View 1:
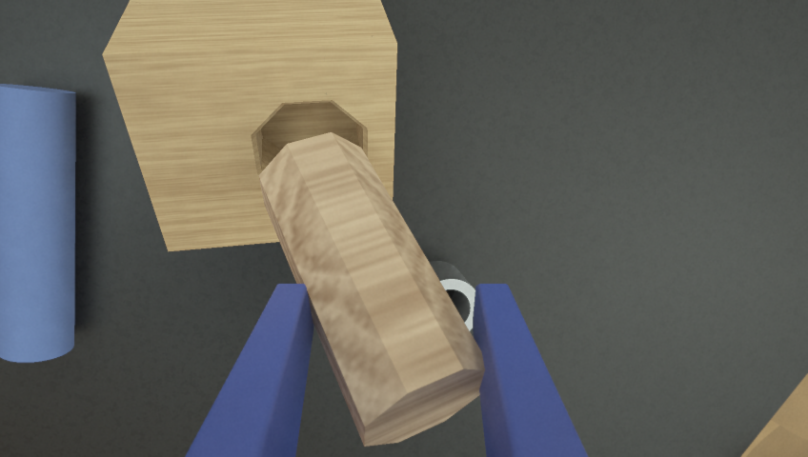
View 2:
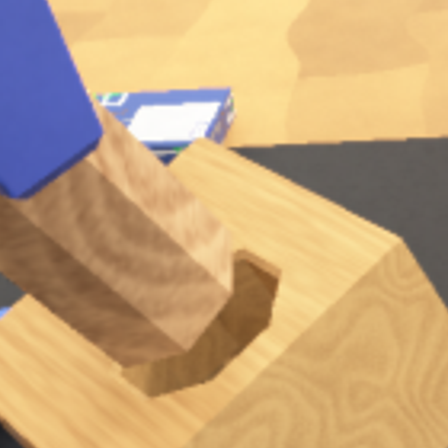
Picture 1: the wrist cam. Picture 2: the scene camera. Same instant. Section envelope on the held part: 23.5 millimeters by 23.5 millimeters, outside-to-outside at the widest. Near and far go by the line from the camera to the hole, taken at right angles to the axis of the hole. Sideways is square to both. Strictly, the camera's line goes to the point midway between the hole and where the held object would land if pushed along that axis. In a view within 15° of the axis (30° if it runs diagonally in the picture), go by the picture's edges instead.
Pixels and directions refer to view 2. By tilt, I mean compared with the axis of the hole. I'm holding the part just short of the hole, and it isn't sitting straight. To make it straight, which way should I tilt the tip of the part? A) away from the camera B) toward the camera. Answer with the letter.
B
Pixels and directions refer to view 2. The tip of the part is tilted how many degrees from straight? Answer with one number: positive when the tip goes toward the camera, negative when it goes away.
-18°
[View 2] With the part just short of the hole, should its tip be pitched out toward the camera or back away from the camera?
Out toward the camera
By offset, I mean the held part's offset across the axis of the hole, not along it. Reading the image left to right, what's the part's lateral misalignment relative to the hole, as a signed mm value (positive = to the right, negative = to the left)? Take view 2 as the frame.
-1 mm
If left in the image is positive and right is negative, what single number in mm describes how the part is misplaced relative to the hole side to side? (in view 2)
+1 mm
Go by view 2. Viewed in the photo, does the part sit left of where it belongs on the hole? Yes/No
Yes
